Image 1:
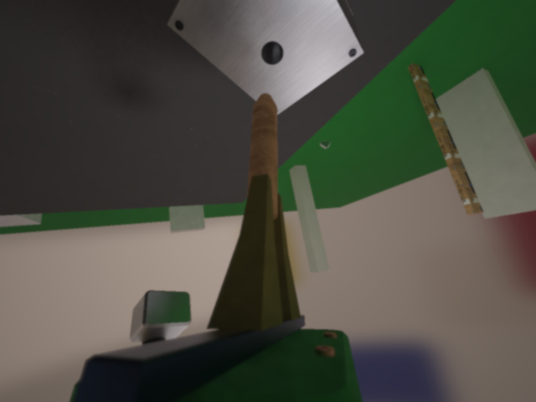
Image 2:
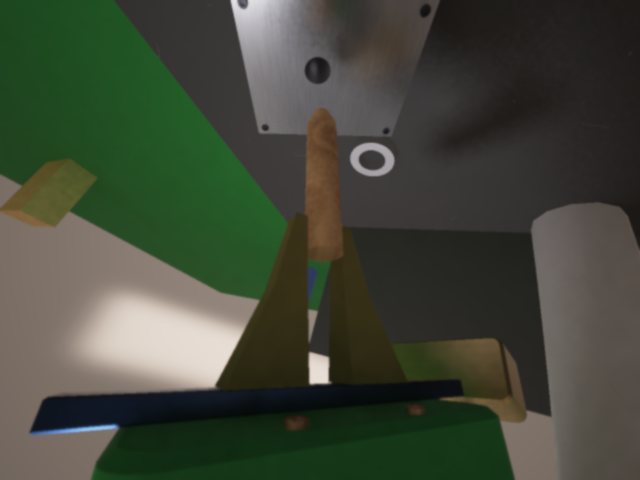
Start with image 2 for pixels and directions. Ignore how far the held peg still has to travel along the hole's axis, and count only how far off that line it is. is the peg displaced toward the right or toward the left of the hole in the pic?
toward the right

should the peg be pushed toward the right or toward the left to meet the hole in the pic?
toward the left

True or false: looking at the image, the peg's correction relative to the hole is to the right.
False

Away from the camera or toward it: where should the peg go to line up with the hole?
Away from it

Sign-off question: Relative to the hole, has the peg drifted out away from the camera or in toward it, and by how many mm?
In toward the camera, 3.5 mm
